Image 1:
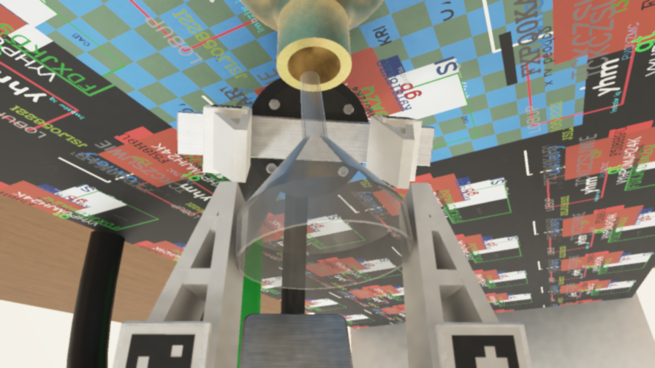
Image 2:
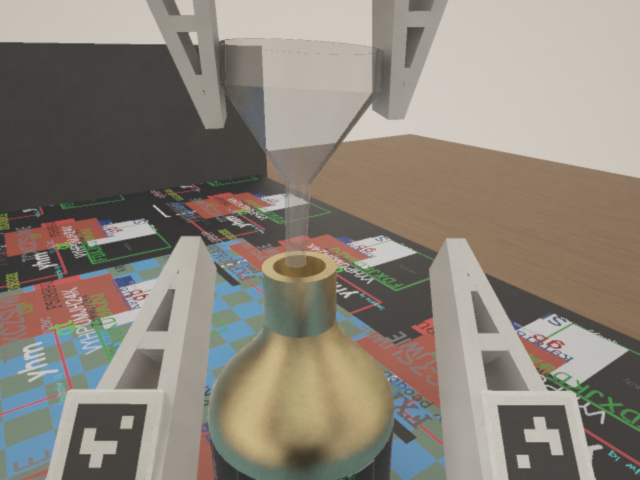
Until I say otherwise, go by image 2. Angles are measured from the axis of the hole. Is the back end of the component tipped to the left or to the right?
right
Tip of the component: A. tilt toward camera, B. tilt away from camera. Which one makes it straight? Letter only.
B
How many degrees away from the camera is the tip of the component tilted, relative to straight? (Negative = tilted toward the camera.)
-3.7°
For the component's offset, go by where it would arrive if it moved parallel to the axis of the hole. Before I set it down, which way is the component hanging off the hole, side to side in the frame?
Left
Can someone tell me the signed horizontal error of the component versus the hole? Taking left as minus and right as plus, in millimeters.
-1.2 mm
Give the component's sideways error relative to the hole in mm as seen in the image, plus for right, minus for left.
-1.2 mm
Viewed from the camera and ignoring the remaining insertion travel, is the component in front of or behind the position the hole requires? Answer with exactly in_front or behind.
in_front
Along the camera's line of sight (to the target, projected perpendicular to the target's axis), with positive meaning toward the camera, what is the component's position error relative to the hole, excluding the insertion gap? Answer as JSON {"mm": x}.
{"mm": 2.9}
